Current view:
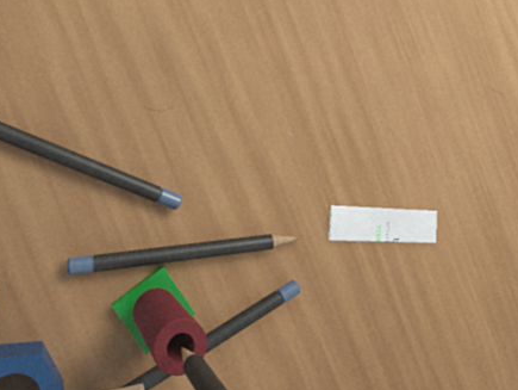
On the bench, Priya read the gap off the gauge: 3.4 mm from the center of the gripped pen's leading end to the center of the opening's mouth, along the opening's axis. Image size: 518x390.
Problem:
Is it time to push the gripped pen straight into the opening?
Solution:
Yes. It's lined up and straight, so push it straight in.
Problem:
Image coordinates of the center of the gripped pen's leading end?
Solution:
[182, 348]
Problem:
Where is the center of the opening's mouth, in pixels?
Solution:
[180, 347]
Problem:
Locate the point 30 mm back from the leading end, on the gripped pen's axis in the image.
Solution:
[205, 382]
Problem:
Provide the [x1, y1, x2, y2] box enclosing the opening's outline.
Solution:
[166, 332, 194, 362]
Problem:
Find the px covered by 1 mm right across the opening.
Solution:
2.8
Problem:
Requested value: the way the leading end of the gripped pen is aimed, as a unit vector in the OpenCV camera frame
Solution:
[-0.37, 0.08, 0.93]
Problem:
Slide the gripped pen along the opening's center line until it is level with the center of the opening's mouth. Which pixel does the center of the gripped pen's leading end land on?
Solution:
[180, 345]
